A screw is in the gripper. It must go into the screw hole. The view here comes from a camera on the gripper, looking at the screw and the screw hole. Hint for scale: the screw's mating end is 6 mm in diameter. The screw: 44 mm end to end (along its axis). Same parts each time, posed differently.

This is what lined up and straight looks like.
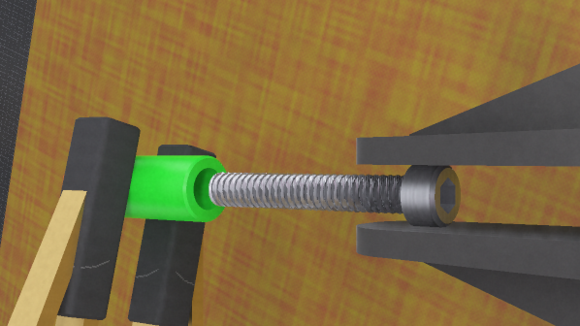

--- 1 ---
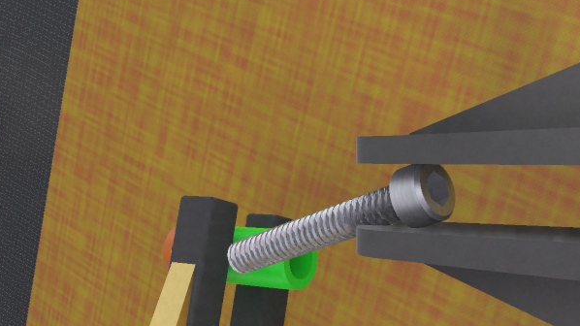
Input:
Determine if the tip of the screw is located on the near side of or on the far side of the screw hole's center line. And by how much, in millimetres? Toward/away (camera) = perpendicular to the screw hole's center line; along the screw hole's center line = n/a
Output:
19.0 mm to the near side
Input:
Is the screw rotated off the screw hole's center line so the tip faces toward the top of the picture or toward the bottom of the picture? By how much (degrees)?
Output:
16° down
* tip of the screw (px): (239,257)
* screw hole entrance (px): (301,260)
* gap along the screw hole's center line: 1.0 mm

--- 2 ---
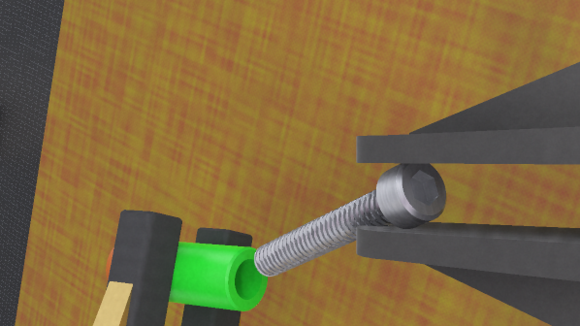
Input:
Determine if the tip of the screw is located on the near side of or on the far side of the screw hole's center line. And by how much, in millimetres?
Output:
0.3 mm to the far side
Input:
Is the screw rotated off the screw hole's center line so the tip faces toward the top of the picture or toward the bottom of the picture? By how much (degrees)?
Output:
16° down
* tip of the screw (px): (267,261)
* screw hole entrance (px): (248,279)
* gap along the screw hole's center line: 3.7 mm

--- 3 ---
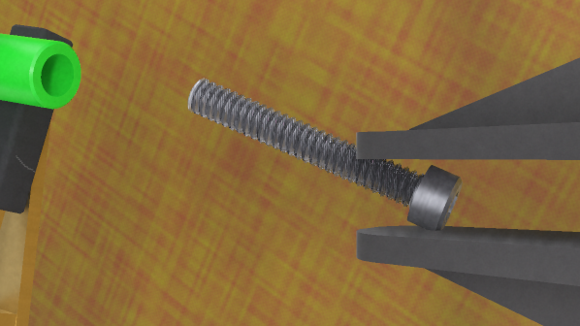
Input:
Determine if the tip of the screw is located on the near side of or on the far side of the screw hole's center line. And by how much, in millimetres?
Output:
2.8 mm to the far side
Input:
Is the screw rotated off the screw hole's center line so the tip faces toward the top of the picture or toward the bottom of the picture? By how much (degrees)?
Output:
14° up
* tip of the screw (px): (196,94)
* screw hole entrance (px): (57,75)
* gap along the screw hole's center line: 26.9 mm
